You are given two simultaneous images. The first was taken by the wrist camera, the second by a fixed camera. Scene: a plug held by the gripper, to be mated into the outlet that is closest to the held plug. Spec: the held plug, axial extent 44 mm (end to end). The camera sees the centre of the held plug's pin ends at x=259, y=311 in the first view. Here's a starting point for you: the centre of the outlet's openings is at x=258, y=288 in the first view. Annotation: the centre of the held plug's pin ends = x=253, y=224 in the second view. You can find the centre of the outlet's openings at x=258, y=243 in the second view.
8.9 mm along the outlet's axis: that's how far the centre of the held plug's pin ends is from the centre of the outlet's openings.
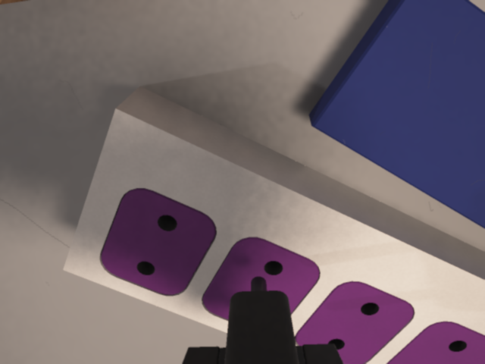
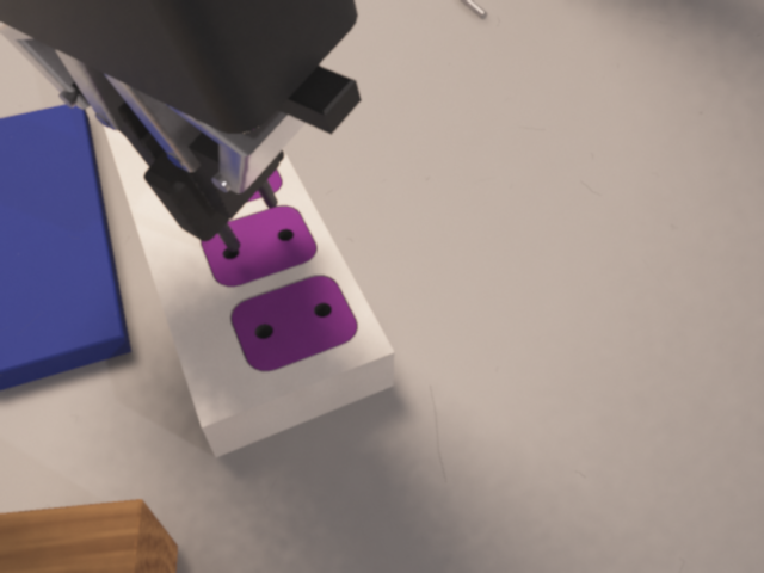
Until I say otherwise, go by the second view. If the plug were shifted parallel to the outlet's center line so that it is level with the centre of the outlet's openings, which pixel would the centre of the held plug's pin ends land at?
x=257, y=243
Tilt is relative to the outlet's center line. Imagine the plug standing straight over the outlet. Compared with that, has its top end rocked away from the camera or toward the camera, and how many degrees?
Toward the camera, 5 degrees.
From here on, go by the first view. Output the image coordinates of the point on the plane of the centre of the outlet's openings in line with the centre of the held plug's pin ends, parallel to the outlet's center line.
x=260, y=289
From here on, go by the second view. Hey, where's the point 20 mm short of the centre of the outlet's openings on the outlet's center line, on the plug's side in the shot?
x=249, y=201
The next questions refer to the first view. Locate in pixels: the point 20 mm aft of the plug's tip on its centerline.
x=261, y=361
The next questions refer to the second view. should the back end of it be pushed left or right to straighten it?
right
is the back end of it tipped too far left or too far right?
left
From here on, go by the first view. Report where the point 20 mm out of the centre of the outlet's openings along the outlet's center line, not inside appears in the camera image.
x=256, y=343
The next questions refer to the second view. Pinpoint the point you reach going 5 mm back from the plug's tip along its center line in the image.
x=248, y=216
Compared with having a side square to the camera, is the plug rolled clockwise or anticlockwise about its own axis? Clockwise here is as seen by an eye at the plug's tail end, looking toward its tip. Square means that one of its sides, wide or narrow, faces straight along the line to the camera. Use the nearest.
Anticlockwise
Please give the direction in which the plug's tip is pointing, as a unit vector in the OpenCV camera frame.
[0.17, 0.49, 0.86]
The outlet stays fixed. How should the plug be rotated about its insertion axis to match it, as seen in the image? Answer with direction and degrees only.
clockwise 29 degrees
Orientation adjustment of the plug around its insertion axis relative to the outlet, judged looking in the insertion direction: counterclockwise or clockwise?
clockwise
